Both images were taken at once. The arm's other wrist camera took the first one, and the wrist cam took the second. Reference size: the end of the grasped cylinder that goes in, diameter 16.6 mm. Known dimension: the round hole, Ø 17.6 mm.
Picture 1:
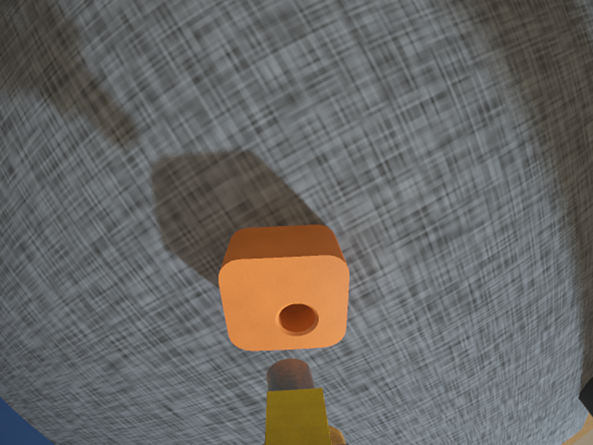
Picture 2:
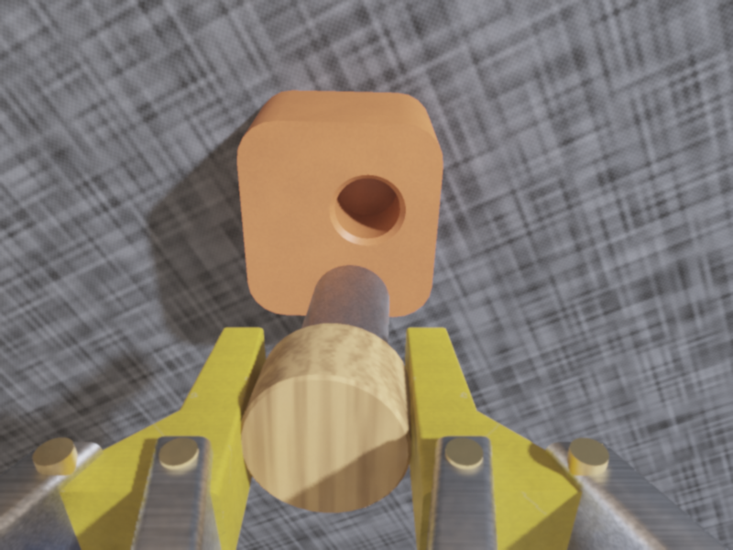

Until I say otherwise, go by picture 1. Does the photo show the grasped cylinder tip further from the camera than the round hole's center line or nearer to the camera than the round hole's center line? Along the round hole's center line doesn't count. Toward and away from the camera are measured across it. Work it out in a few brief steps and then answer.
Picture 1: tip at (288, 374), round hole at (297, 320)
Picture 2: tip at (351, 300), round hole at (367, 211)
Let g be the gap along the axis, d the offset away from picture 1's camera, and s the offset to the right in picture 1
s ≈ -4.9 mm
In picture 1 it looks 20.4 mm out along the axis: 0.63 g + 0.78 d + 0.02 s = 20.4
In picture 2 it looks -3.6 mm across the axis (right is positive): 1.0 d + 0.02 s = -3.6
Solving: g = 36.9 mm, d = -3.5 mm
So: Nearer
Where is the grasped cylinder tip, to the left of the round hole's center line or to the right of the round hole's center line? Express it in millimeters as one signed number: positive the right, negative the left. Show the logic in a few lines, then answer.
Tip at (288, 374), round hole at (297, 320)
Gap along the axis ≈ 37.0 mm
Pushed straight in, it lands at (286, 314)
Its miss has a component of 10.5 px to the left
Scale that way ≈ 2.16 px/mm
Offset = 10.5 / 2.16 = 4.9 mm
So: -4.9
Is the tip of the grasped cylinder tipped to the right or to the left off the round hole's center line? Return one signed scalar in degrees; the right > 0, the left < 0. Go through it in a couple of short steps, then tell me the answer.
Tip at (288, 374)
10 mm back along its center line: (292, 394)
If it were straight, that would be at (289, 395)
The difference has a component of 2.9 px to the right
At about 2.9 px/mm, that's 2.9 / 2.9 = 1.0 mm
Its tail end leans asin(1.0 / 10) = 6° that way, so its tip points to the left
So: -6
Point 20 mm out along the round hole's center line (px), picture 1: (299, 349)
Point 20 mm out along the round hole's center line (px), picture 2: (367, 245)
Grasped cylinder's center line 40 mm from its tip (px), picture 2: (330, 417)
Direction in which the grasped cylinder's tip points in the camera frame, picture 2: [0.06, -0.40, 0.91]
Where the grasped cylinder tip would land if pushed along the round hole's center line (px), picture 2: (354, 227)
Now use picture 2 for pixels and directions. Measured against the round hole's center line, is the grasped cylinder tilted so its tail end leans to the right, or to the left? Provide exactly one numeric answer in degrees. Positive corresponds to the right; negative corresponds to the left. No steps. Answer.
-3
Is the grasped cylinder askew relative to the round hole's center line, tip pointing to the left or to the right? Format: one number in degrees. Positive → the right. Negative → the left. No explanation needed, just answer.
3
